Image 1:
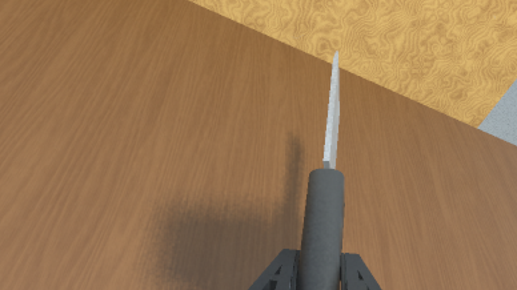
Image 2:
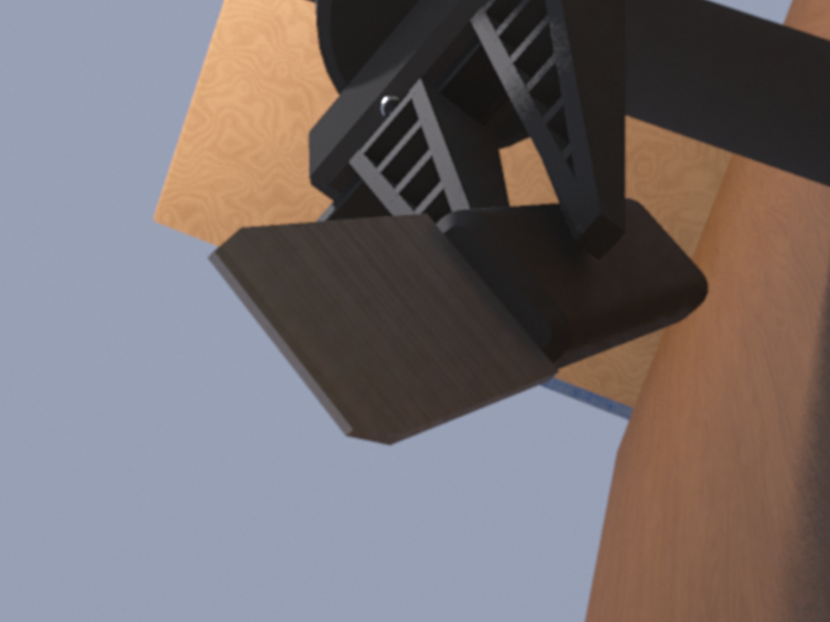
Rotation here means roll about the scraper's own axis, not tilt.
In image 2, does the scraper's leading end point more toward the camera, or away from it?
Toward
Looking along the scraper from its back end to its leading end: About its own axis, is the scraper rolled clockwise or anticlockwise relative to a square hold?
Anticlockwise
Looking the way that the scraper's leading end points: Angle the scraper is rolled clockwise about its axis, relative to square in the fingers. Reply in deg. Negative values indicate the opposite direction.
-5
